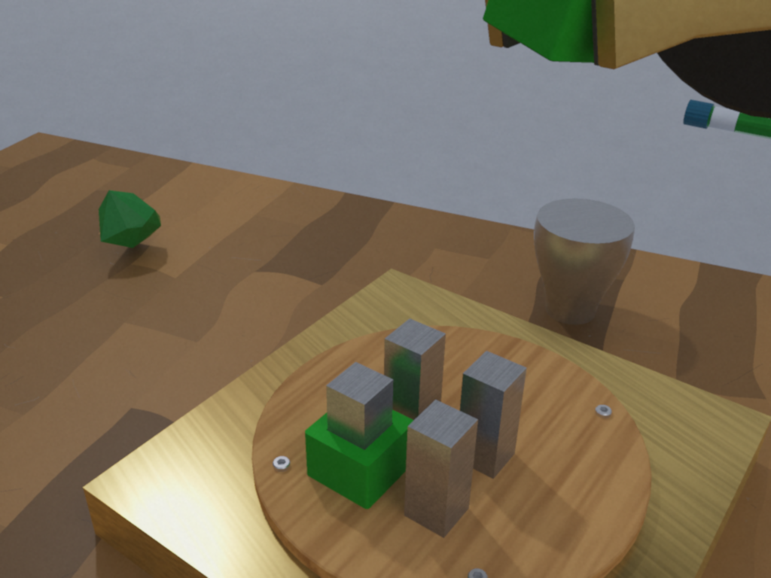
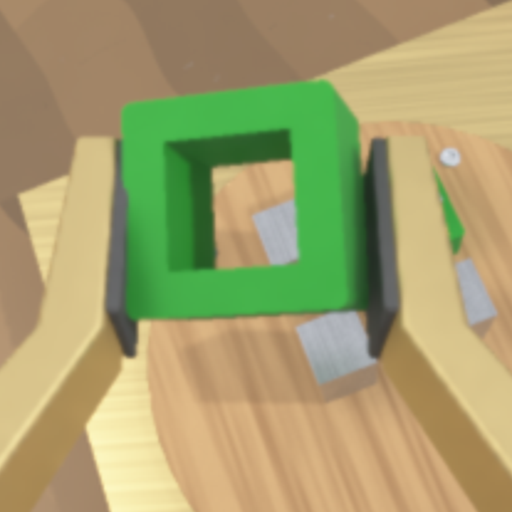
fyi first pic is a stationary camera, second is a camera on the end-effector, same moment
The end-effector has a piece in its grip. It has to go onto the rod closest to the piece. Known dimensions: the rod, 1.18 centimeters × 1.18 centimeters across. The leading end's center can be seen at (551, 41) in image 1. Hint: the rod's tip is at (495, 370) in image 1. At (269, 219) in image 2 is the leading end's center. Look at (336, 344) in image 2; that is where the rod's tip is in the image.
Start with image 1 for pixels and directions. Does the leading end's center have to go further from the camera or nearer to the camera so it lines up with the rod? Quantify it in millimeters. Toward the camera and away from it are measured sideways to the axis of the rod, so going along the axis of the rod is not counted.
further, 2.0 mm
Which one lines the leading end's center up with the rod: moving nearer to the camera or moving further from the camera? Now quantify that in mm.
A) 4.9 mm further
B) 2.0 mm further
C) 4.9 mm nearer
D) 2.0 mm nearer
B
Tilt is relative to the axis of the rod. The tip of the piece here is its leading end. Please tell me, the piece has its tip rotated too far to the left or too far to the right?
Too far to the left.
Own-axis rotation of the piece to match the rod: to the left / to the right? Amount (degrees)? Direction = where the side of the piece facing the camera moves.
right, 20°
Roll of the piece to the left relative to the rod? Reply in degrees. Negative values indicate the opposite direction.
20
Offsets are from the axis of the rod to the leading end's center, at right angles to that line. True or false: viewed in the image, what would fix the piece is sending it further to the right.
False
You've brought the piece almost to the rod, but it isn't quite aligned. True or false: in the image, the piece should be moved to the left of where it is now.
True
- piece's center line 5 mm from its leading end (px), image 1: (560, 16)
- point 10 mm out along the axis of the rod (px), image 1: (498, 338)
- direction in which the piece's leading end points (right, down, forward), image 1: [-0.25, 0.80, 0.54]
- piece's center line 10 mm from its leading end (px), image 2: (244, 207)
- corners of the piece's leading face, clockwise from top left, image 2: (175, 134), (358, 114), (372, 311), (182, 321)
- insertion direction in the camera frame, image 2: [0.13, 0.34, 0.93]
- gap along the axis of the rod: 83.4 mm
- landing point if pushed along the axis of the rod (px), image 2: (315, 351)
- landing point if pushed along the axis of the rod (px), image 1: (509, 377)
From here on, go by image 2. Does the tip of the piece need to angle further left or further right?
Further left
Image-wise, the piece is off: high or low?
Low
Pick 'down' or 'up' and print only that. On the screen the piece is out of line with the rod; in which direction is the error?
down
